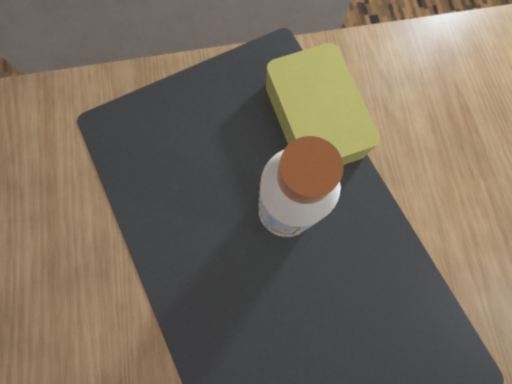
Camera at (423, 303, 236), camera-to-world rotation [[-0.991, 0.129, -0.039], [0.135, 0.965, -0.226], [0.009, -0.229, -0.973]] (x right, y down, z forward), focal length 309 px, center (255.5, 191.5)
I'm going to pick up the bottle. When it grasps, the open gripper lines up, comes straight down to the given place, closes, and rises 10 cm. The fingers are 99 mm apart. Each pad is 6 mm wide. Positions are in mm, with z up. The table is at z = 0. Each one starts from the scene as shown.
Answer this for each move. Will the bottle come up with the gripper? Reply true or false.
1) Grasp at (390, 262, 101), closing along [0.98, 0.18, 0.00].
true
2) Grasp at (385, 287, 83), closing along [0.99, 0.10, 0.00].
false
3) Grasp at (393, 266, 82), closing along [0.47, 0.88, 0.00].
true
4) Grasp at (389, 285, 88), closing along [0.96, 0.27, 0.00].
false
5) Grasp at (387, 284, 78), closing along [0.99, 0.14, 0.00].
false
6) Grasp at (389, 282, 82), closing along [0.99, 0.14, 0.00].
false
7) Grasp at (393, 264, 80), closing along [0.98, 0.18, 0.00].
true
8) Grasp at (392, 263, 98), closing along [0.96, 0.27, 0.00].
true
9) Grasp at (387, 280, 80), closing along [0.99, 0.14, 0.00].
false
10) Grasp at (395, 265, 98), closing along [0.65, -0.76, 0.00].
true
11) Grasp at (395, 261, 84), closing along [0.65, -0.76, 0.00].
true
